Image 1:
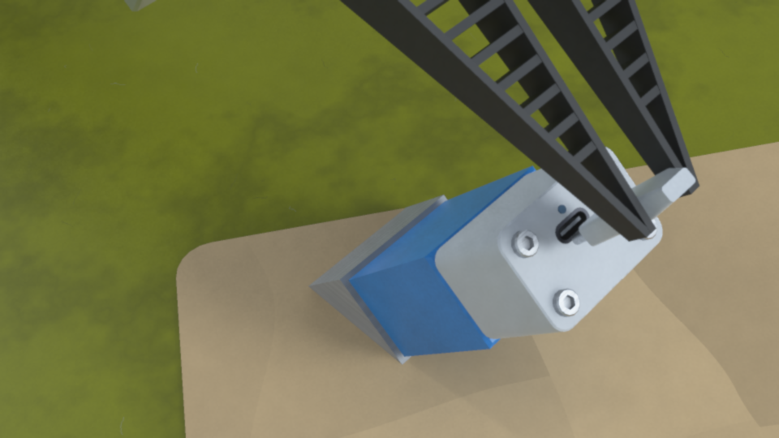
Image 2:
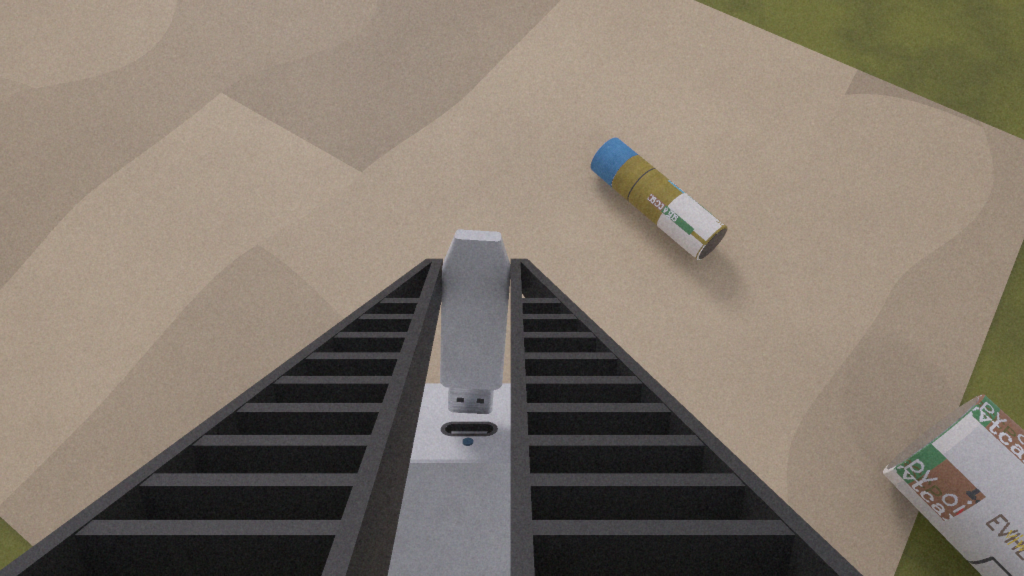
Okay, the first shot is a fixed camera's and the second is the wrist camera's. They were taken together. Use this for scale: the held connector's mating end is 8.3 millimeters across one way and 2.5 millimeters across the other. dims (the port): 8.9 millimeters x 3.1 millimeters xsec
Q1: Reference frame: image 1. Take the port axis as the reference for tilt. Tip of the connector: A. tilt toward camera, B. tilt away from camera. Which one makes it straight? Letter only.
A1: A
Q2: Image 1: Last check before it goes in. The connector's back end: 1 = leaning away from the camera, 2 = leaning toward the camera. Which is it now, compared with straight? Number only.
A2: 2
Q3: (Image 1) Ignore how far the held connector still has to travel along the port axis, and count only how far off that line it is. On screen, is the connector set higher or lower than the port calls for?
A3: lower
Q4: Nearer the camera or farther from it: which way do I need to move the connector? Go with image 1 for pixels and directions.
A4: Nearer the camera.
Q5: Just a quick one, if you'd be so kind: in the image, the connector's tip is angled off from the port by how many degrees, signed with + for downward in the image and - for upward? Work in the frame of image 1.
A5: +6°
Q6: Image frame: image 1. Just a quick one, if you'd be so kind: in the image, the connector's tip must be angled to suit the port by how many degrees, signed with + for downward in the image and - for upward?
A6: -6°
